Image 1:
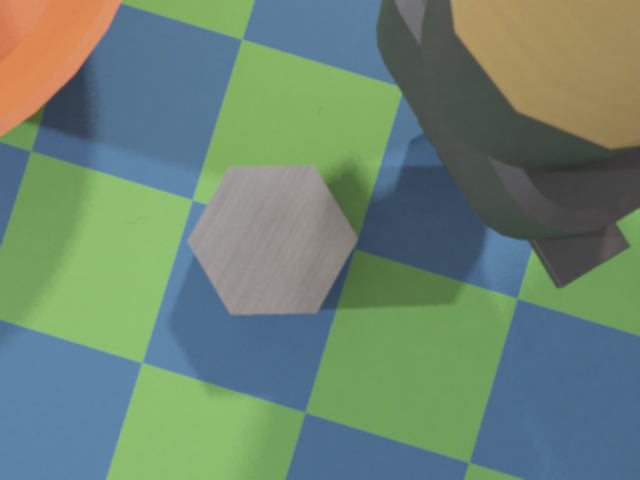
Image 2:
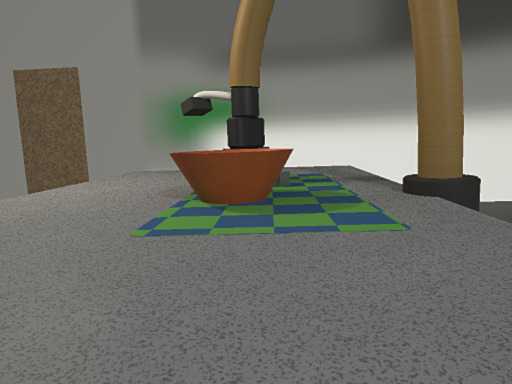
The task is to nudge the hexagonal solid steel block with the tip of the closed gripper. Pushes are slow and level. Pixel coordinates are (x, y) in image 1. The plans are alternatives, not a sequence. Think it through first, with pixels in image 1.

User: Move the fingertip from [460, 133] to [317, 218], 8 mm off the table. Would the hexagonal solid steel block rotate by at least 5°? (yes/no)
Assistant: Center of mass: [274, 241]
Looking along the push, its line passes 1 mm left of the center of mass.
That leaves almost no lever to turn it.
Answer: no

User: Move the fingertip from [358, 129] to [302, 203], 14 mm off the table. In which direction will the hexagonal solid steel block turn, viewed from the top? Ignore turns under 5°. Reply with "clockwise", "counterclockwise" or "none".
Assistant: Center of mass: [274, 241]
The line of the push goes through the center of mass.
That leaves almost no lever to turn it.
Answer: none
